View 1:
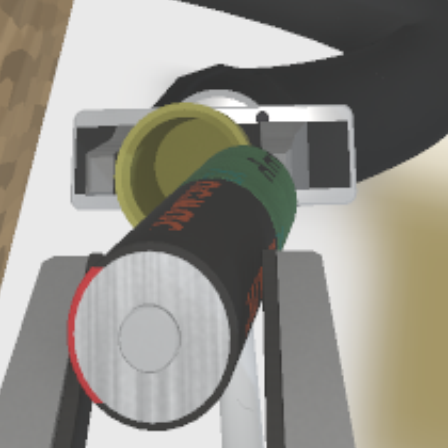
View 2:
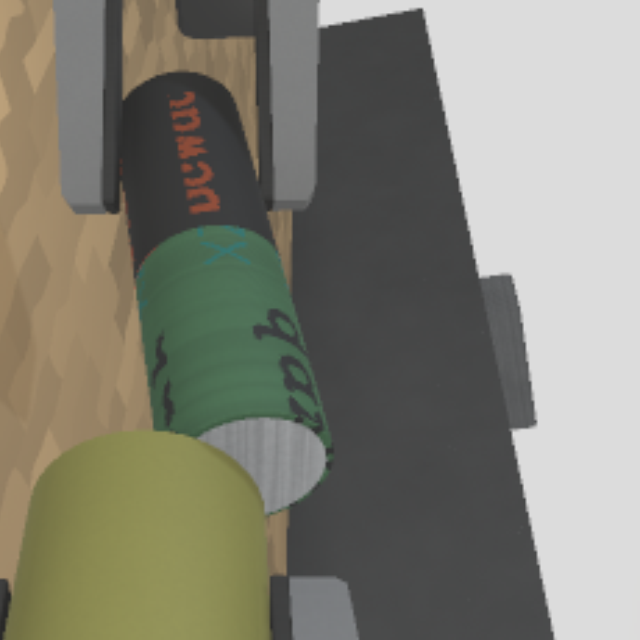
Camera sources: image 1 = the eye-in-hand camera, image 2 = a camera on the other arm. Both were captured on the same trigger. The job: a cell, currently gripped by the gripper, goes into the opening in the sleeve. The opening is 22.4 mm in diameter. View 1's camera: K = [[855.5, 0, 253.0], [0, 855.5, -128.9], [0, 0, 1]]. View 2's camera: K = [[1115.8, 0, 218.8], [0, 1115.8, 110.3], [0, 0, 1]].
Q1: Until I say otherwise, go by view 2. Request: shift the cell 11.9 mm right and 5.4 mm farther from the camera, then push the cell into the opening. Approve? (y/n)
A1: No. That move goes the wrong way. Swing the cell's back end 9° right and 8° farther from the camera, pivoting on its tip. Shift the cell 11.9 mm left and 5.4 mm farther from the camera. Then guide it straight in.
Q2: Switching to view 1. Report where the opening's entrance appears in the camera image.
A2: [184, 174]
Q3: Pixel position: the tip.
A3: [244, 199]
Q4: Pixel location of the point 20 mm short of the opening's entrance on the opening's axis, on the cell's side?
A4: [175, 179]
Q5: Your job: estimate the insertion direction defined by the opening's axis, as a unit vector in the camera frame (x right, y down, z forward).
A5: [0.00, 0.29, 0.96]
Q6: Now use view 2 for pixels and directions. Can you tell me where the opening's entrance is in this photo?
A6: [147, 517]
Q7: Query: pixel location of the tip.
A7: [248, 471]
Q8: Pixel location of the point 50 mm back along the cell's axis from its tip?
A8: [192, 198]
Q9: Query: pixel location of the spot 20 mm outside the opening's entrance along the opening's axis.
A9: [155, 399]
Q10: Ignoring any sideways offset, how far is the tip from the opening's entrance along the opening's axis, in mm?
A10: 2.4 mm
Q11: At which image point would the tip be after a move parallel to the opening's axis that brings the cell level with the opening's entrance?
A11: [249, 486]
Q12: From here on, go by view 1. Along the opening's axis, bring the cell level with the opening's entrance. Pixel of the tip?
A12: [244, 198]
